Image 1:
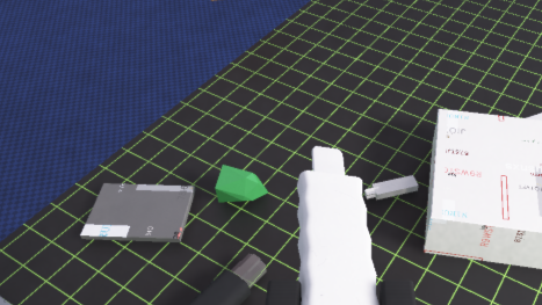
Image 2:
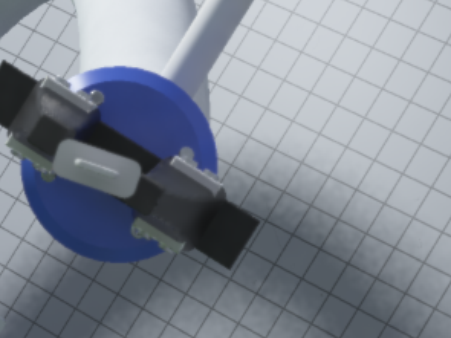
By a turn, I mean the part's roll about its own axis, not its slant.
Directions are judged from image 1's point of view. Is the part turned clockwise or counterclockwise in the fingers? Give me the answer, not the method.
Clockwise

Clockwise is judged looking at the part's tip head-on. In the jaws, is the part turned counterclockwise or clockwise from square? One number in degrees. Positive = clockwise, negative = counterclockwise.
-13

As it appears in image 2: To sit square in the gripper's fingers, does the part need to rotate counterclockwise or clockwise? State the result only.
Clockwise

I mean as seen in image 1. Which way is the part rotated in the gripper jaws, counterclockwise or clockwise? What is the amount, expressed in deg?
13° clockwise
